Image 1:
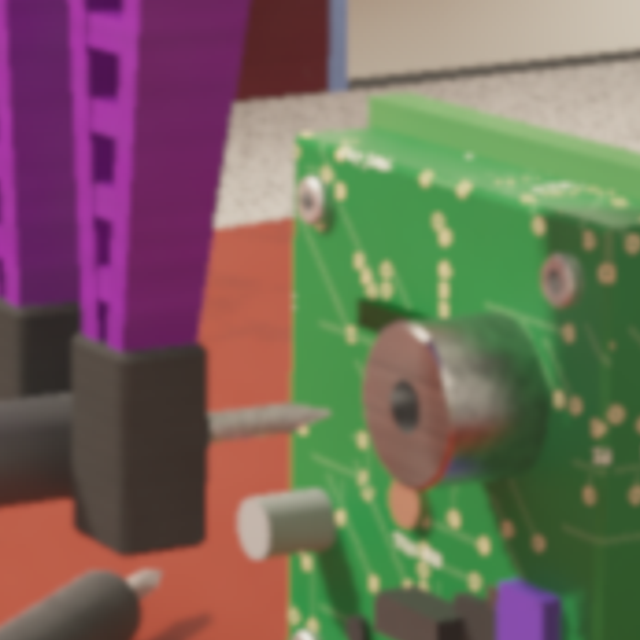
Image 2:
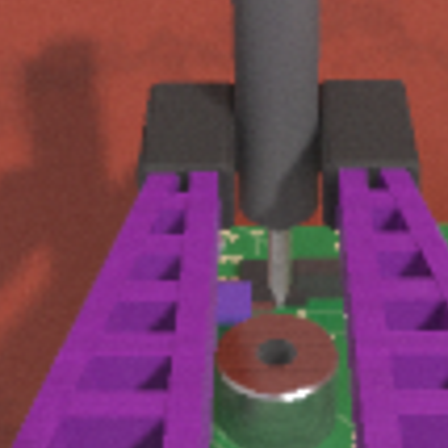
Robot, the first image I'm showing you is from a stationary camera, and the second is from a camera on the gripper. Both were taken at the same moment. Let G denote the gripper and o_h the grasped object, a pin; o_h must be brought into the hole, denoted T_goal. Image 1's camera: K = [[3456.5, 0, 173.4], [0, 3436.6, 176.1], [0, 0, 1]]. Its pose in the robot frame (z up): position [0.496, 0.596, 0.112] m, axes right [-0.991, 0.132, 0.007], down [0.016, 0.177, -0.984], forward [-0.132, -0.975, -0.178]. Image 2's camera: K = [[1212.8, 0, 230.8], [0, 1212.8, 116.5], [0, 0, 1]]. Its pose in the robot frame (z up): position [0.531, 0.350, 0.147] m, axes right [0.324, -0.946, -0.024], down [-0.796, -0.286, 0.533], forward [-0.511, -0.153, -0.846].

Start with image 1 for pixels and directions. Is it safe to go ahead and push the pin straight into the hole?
Yes. It's lined up and straight, so push it straight in.
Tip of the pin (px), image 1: (329, 413)
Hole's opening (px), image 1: (405, 407)
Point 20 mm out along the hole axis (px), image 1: (199, 433)
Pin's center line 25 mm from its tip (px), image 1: (63, 446)
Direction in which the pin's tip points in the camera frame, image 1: [0.88, -0.08, 0.47]
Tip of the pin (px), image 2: (280, 306)
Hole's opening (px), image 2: (276, 352)
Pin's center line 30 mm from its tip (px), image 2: (276, 80)
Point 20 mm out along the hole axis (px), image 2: (274, 216)
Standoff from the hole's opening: 7.2 mm
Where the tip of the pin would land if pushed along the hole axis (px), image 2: (280, 353)
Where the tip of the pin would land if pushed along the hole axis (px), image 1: (402, 403)
